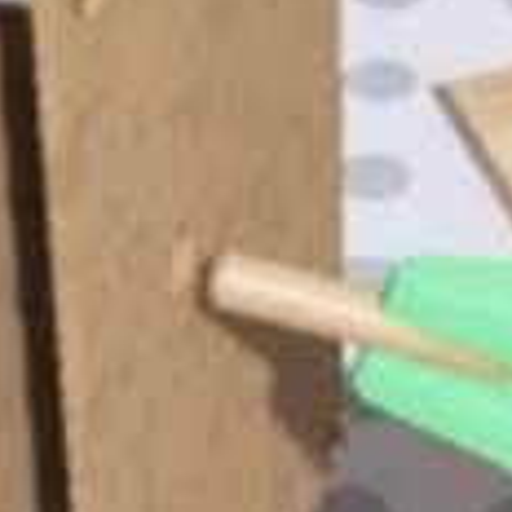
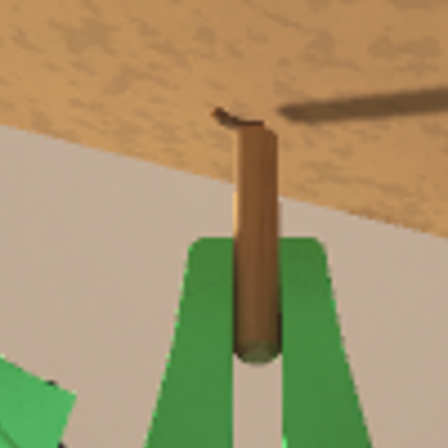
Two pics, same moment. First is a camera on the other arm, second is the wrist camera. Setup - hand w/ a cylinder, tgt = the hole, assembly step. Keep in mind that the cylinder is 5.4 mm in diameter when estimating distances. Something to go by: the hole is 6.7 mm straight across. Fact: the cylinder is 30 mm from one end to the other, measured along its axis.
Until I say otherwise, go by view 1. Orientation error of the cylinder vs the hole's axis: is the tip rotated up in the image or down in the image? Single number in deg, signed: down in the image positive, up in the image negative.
-4
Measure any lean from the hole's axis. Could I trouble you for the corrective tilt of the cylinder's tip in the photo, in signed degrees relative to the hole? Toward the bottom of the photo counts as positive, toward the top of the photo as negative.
+4°
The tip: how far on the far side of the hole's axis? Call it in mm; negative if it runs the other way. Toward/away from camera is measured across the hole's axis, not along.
3.8
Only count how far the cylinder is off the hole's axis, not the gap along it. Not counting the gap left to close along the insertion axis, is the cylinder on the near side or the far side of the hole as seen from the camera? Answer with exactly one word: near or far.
far
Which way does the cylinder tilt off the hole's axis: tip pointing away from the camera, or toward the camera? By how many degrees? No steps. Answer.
toward, 20 degrees
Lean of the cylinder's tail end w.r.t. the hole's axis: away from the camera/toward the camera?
away
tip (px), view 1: [209, 275]
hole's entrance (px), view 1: [178, 264]
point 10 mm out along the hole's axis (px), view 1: [283, 285]
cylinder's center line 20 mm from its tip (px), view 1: [419, 331]
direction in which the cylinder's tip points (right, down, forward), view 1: [-0.97, -0.26, -0.01]
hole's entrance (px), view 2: [239, 121]
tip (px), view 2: [255, 133]
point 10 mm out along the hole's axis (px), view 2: [217, 191]
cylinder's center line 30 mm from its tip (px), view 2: [257, 357]
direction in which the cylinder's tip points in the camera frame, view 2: [0.00, -0.80, 0.60]
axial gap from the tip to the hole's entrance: 2.1 mm
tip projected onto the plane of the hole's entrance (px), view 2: [260, 118]
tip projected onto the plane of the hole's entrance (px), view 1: [188, 271]
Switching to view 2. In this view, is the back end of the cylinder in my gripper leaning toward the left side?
No
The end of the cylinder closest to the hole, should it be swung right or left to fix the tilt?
It should be swung right.
